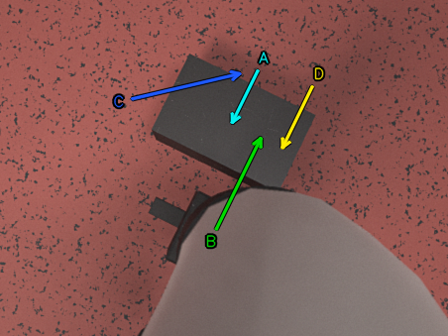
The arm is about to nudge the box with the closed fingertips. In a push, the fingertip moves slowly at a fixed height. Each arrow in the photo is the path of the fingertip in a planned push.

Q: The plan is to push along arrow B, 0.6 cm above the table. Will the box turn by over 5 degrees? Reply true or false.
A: true
